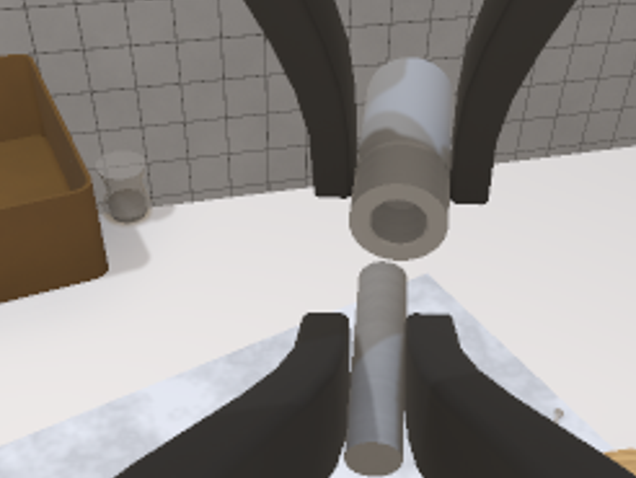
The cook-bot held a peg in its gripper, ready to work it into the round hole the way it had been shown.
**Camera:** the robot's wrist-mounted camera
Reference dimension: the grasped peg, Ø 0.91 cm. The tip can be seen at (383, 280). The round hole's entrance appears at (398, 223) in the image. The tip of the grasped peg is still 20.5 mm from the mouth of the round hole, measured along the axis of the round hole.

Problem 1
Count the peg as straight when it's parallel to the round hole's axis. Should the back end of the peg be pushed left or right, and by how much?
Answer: Left, 1.9°

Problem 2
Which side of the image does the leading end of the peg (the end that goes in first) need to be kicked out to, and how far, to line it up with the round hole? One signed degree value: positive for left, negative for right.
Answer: -1.9°

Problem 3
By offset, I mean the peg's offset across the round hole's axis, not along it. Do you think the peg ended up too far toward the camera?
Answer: Yes

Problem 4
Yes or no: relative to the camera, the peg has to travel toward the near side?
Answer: No

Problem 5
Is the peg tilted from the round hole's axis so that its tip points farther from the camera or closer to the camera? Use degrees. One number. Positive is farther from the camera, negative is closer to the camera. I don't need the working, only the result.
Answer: 1.9
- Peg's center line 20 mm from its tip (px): (378, 360)
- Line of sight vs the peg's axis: 42.5°
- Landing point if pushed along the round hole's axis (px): (390, 207)
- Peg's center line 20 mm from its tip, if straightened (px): (374, 362)
